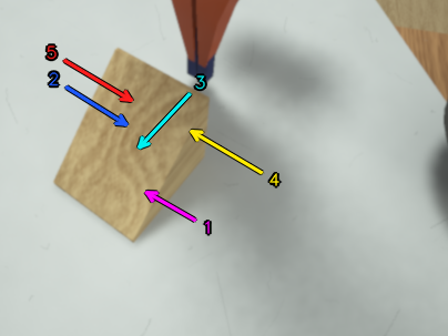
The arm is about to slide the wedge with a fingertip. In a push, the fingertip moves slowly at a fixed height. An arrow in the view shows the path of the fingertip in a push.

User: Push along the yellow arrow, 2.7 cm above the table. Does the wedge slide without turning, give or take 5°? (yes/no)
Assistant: no

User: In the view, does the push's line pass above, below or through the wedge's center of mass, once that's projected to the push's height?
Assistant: Above it

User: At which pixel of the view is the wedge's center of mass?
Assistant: (138, 141)

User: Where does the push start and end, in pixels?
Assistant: From (261, 172) to (191, 131)
